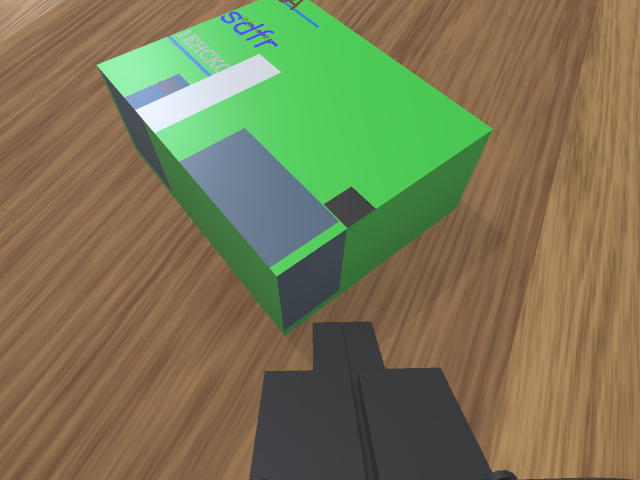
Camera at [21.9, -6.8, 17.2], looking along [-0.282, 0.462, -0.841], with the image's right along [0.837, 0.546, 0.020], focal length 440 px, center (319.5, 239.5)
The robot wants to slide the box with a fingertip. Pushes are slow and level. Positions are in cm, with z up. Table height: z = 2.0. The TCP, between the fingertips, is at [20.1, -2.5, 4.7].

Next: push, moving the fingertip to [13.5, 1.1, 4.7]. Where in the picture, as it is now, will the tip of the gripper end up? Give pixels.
[241, 168]

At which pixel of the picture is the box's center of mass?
[288, 141]

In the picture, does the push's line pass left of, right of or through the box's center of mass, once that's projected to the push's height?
Left of it

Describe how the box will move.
It slides, and turns clockwise by about 25° (seen from above).
